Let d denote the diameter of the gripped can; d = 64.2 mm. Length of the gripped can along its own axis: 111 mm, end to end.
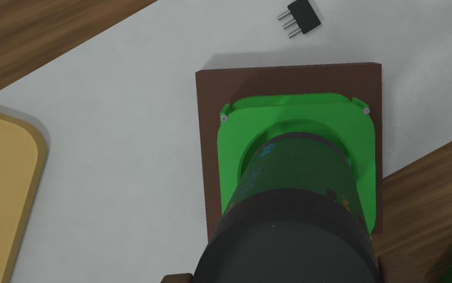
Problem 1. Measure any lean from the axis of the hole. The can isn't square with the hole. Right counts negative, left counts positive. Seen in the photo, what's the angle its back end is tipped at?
7°

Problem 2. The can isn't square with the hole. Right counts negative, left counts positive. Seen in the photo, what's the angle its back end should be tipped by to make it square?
-7°

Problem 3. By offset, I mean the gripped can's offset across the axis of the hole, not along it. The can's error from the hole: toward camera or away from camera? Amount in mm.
Toward camera, 1.4 mm.
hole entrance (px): (297, 178)
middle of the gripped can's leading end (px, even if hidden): (299, 183)
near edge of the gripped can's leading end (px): (288, 135)
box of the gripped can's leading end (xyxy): [249, 134, 349, 230]
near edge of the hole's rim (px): (285, 123)
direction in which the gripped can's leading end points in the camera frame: [0.07, -0.16, 0.98]
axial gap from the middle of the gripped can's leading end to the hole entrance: 12.7 mm
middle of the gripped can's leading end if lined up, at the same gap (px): (299, 185)
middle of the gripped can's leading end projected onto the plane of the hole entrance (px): (297, 176)
